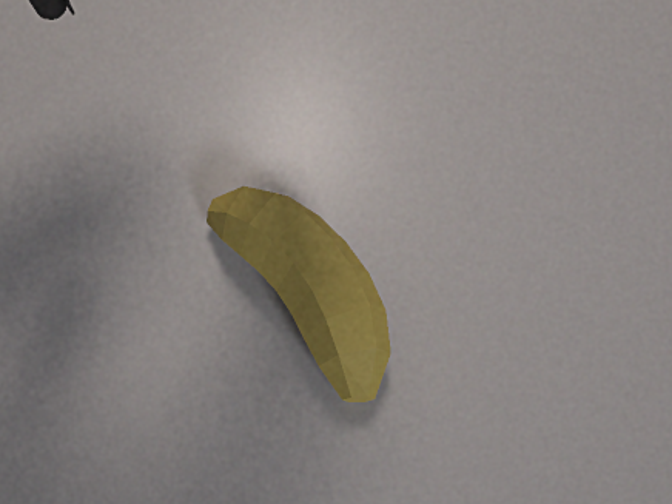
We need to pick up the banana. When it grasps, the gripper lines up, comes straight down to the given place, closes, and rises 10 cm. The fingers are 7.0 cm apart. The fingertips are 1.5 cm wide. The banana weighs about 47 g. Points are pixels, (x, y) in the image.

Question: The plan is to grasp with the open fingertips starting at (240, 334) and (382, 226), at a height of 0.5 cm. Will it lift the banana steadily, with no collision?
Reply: Yes.
